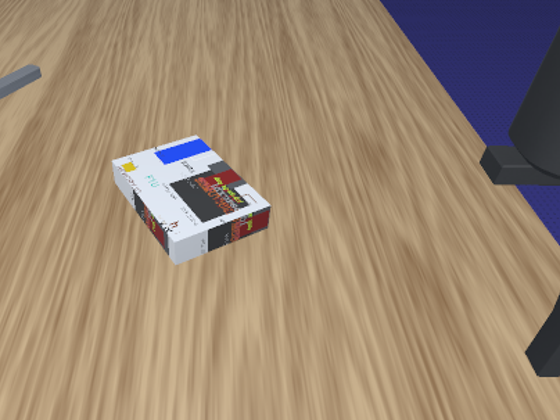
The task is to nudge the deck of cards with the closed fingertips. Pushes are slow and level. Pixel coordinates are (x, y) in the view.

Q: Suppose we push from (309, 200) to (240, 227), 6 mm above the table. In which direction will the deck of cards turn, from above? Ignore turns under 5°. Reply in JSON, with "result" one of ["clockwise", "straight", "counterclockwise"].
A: {"result": "clockwise"}
